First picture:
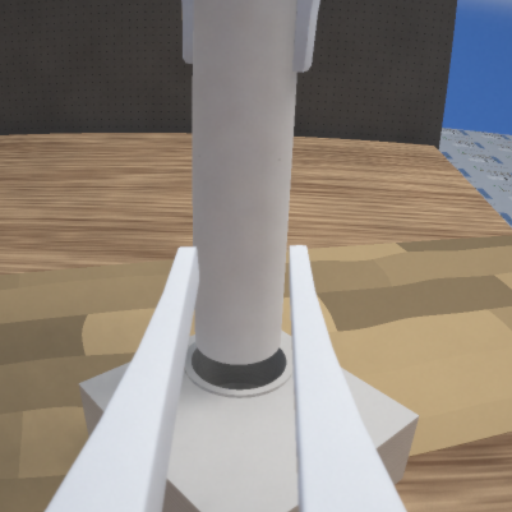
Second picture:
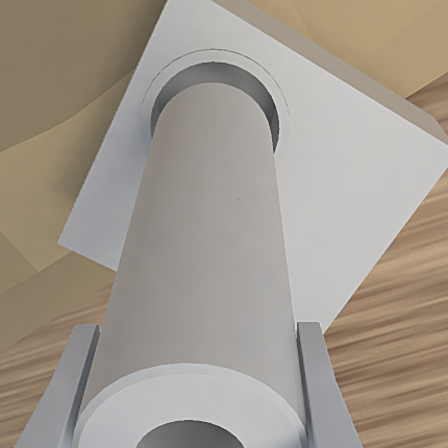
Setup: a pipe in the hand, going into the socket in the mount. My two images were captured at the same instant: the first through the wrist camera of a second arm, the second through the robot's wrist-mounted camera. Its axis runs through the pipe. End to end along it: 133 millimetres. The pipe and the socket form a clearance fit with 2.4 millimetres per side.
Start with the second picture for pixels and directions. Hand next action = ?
It's lined up and straight, so push it straight in.
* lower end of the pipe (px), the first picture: (238, 339)
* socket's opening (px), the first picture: (238, 359)
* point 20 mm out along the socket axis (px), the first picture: (239, 317)
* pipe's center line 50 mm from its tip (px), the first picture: (240, 219)
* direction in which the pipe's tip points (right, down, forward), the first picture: [-0.05, 0.87, 0.49]
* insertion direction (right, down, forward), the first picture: [-0.05, 0.87, 0.49]
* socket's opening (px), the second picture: (214, 129)
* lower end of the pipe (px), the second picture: (213, 143)
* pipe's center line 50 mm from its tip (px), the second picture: (207, 217)
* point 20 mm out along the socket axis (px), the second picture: (213, 153)
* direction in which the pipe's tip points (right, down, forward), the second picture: [-0.01, -0.59, 0.81]
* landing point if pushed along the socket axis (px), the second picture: (213, 131)
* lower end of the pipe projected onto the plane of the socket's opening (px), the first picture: (237, 360)
